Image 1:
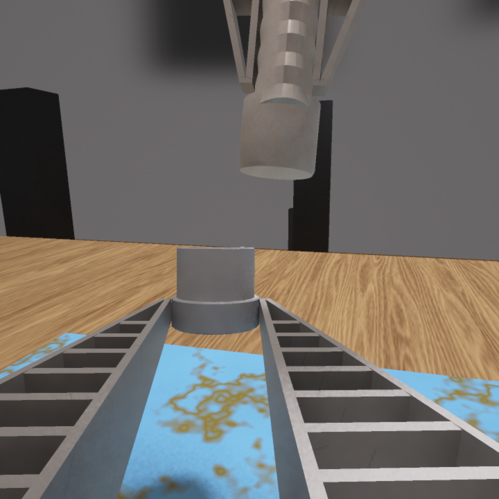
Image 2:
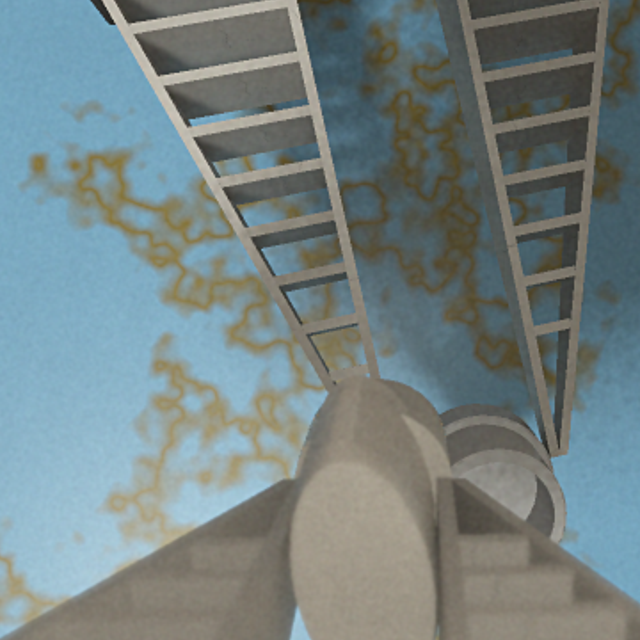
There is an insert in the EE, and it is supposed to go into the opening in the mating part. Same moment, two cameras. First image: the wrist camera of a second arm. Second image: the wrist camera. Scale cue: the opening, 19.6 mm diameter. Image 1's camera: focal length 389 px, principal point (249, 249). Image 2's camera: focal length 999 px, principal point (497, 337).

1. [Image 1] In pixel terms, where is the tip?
(275, 173)
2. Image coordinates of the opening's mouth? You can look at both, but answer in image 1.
(216, 247)
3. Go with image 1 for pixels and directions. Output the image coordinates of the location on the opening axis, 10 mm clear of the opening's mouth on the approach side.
(216, 214)
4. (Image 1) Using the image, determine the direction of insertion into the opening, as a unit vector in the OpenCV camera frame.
[0.00, 1.00, 0.01]
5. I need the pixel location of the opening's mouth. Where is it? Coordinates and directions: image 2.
(496, 519)
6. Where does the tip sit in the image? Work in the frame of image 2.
(377, 444)
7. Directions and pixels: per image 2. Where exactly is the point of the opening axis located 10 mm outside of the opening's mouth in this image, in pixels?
(507, 543)
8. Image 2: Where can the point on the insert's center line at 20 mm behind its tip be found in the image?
(372, 493)
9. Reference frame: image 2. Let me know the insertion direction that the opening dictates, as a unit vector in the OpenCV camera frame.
[-0.17, -0.19, 0.97]
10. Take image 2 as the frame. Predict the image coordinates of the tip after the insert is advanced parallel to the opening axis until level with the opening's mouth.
(371, 409)
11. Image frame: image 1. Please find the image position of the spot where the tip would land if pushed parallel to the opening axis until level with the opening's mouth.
(275, 248)
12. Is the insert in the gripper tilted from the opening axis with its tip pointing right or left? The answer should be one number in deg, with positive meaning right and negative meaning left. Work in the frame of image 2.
4
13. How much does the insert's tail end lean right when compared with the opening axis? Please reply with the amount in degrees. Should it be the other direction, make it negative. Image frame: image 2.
-4
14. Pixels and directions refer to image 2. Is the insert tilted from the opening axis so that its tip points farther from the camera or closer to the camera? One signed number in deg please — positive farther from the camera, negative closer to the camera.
2
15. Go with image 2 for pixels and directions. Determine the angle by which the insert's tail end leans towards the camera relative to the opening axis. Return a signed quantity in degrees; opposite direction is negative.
2
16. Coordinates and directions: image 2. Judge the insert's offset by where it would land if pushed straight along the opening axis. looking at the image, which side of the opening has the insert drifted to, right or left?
left
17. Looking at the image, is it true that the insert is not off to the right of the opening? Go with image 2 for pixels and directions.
Yes
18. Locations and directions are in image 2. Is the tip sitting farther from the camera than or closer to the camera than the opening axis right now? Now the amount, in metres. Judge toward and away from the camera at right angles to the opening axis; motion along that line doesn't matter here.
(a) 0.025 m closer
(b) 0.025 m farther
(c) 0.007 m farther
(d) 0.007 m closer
a
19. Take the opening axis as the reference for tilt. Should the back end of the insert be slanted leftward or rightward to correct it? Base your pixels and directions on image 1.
It should be slanted leftward.
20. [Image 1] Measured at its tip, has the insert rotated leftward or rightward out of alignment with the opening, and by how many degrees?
Leftward, 5°
